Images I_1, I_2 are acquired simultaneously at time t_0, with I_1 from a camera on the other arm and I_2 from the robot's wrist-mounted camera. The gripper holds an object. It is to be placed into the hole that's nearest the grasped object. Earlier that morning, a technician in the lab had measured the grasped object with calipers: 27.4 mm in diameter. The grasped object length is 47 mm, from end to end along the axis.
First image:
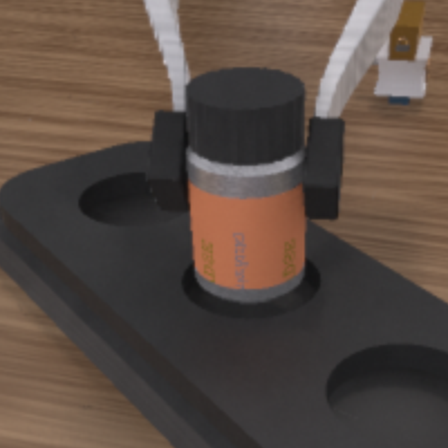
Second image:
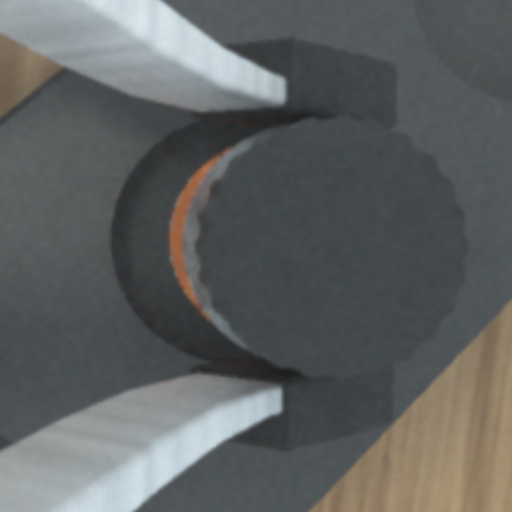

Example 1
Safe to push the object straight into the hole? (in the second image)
Yes. It's lined up and straight, so slide it straight in.
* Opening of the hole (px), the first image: (251, 279)
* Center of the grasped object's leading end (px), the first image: (250, 277)
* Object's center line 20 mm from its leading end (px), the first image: (248, 205)
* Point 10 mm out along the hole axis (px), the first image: (250, 244)
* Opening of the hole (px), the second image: (247, 240)
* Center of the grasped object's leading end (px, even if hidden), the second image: (270, 239)
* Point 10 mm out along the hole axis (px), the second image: (257, 241)
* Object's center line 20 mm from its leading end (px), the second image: (294, 242)
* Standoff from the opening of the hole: 2.1 mm
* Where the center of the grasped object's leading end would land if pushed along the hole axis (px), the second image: (268, 239)
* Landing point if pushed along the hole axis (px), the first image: (250, 285)
